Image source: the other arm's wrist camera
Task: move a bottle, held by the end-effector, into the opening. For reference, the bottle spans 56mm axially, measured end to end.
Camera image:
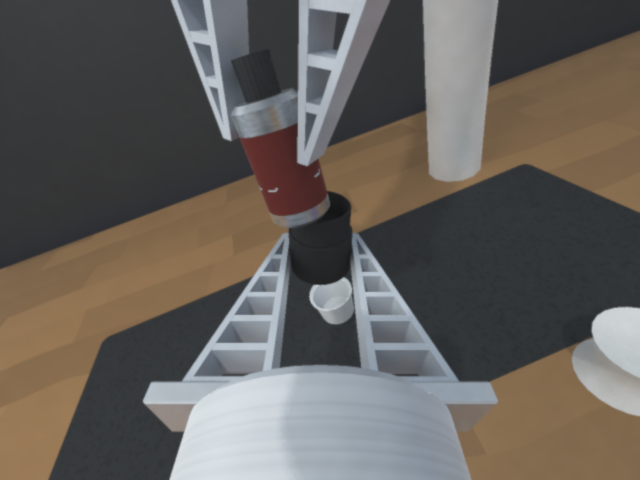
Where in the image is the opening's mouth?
(320, 205)
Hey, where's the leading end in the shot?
(302, 214)
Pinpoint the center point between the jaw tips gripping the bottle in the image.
(272, 146)
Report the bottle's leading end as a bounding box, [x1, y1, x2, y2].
[279, 202, 326, 228]
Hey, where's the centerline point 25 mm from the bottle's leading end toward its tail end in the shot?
(282, 154)
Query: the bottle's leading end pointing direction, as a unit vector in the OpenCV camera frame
[0.25, 0.81, 0.53]
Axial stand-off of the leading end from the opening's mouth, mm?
2.9 mm
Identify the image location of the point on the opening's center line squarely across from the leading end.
(320, 199)
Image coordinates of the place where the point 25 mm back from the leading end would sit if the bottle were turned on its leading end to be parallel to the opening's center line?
(299, 155)
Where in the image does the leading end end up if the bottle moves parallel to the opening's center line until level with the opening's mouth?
(302, 220)
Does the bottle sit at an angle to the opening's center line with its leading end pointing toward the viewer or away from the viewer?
Toward
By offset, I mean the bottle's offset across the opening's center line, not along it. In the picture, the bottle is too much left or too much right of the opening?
Too much left
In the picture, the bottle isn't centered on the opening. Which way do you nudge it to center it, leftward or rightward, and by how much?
Rightward, 7.7 mm
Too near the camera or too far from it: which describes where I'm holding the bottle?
Too near the camera.
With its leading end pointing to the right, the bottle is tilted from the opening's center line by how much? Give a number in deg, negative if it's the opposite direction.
14
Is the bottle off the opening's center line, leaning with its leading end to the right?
Yes
